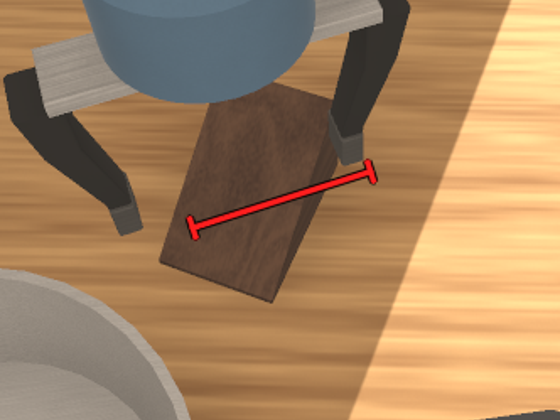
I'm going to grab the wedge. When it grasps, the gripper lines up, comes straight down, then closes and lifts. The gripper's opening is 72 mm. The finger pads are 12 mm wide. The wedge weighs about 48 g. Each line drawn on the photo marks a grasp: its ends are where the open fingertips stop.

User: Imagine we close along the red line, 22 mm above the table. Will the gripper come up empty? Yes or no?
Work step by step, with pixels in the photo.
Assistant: Open fingertips: [192, 227] and [370, 171]
Way in: clear.
The fingers overlap it by 9 mm from their tips.
They meet a corner or a slope.
That's too steep for friction to hold.
Answer: Yes
